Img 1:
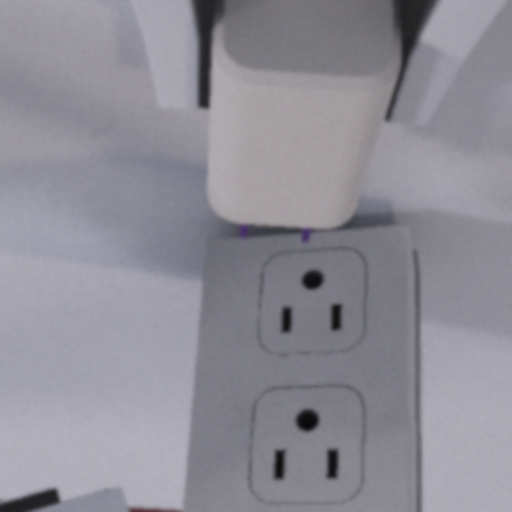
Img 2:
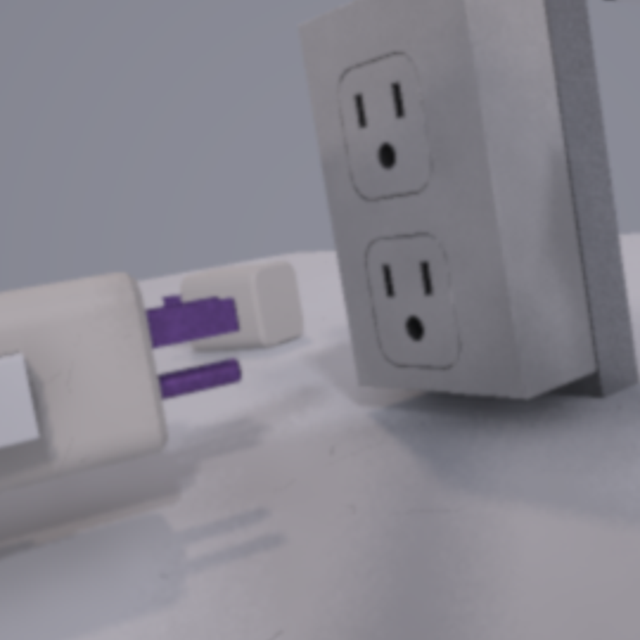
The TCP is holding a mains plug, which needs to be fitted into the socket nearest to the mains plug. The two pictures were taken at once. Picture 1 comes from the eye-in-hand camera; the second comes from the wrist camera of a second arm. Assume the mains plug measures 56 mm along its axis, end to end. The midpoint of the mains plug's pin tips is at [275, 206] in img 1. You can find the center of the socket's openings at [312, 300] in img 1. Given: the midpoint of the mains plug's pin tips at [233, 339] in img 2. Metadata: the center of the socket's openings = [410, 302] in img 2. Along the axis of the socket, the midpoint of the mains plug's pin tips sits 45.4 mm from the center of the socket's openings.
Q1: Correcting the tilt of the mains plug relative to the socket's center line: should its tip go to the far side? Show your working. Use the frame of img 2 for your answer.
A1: If it were straight, the mains plug would be seen about 60° from end-on
It's seen about 77° from end-on
Its rear end leans 77 - 60 = 17° to the far side, so its tip points to the near side
So: yes
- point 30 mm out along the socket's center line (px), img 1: [289, 237]
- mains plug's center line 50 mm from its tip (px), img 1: [304, 27]
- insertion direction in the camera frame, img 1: [0.25, 0.36, 0.90]
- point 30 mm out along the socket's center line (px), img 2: [301, 331]
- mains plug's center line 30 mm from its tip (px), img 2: [67, 374]
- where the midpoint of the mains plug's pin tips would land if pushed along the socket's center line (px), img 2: [409, 293]
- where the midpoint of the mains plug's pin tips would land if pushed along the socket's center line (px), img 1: [311, 307]
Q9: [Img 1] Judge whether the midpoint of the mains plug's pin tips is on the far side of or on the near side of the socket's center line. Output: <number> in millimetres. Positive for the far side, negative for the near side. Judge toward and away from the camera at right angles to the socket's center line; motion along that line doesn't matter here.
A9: -1.9
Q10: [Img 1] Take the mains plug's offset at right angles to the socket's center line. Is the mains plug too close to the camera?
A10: Yes.
